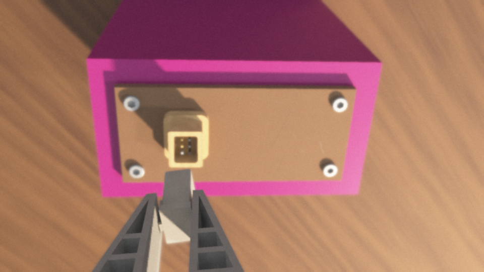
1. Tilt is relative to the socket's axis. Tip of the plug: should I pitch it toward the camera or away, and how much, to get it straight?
Away, 2.2°
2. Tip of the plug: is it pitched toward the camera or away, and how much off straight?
Toward, 2.2°
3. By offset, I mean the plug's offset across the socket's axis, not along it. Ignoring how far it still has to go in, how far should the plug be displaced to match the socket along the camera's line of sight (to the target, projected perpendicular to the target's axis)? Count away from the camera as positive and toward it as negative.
+3 mm
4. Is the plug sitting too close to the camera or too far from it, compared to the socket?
Too close
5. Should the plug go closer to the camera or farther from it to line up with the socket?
Farther
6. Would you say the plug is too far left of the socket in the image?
Yes
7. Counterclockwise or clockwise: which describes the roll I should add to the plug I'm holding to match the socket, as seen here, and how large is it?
Clockwise, 8.1°.
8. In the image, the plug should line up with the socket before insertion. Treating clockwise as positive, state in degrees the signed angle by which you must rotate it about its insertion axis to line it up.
+8.1°
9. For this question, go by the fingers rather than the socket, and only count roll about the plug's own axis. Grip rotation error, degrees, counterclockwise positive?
+3.5°
